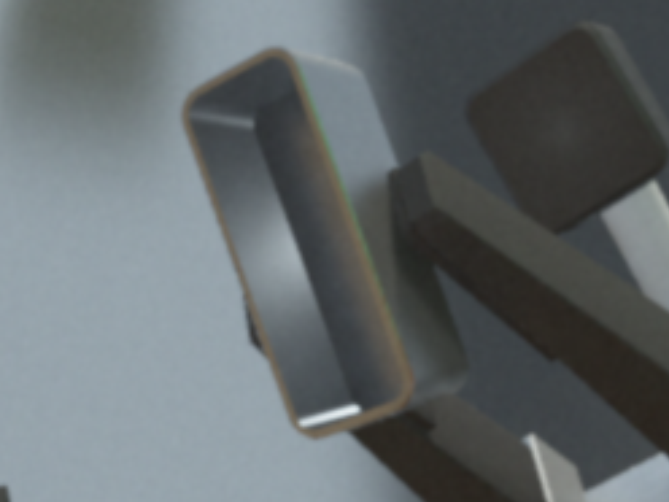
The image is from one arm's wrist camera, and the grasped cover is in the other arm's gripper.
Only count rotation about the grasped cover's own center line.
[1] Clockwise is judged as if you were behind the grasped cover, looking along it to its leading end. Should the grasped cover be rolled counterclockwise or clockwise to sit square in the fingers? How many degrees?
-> clockwise, 9 degrees
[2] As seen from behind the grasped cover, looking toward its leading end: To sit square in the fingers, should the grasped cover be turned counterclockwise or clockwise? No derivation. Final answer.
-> clockwise
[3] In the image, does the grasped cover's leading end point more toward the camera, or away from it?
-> toward
